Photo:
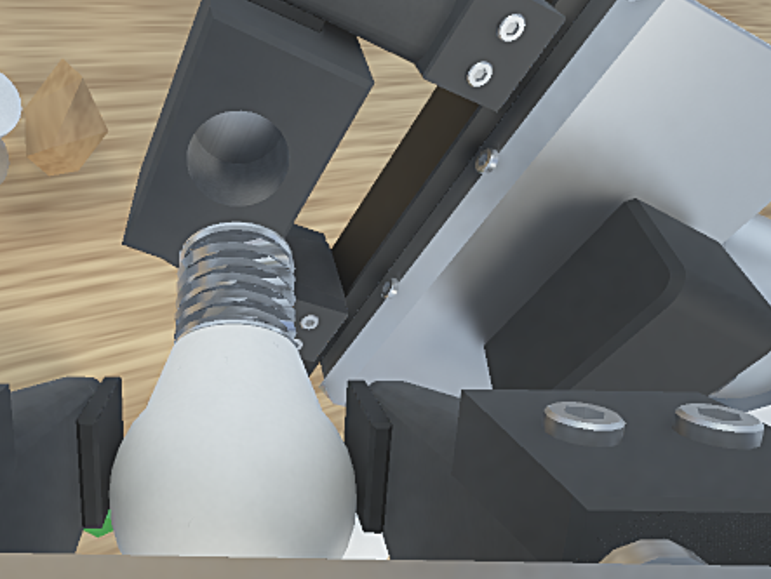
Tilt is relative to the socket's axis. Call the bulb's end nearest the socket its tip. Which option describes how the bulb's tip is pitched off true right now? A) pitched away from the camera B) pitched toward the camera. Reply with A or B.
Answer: B
